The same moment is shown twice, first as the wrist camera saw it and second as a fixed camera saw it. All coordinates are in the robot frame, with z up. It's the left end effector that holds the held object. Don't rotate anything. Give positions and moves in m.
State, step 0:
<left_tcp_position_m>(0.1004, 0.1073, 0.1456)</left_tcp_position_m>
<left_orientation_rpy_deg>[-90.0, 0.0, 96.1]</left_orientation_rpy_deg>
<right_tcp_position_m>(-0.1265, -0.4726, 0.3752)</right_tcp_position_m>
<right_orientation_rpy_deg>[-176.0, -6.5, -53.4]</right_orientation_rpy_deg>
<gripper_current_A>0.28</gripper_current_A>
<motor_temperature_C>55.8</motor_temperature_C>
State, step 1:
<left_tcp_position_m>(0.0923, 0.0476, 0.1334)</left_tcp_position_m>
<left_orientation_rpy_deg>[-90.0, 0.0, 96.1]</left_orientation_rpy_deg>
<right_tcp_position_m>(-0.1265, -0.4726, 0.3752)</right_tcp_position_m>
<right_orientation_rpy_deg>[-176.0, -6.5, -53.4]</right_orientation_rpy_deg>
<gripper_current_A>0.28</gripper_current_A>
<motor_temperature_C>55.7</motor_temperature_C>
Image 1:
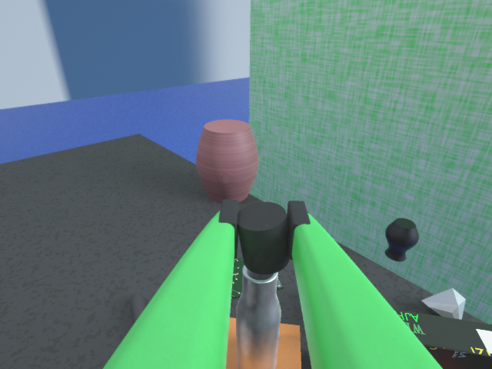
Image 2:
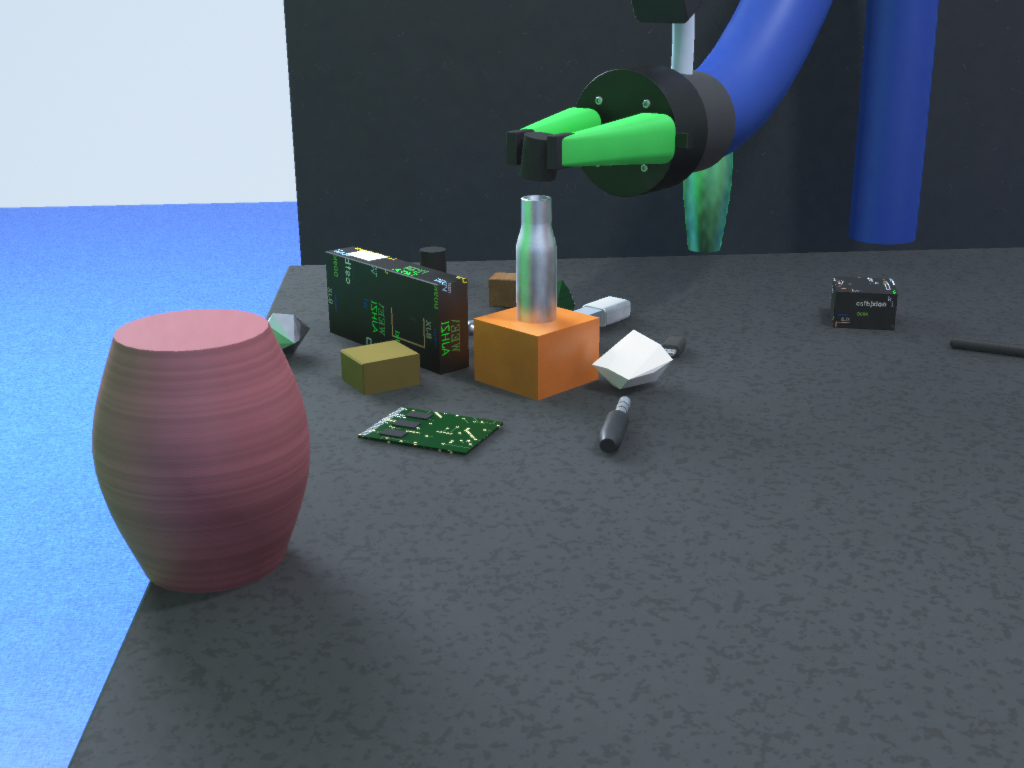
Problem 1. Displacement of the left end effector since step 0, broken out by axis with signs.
(-0.0081, -0.0597, -0.0122)

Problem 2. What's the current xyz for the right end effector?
(-0.1265, -0.4726, 0.3752)
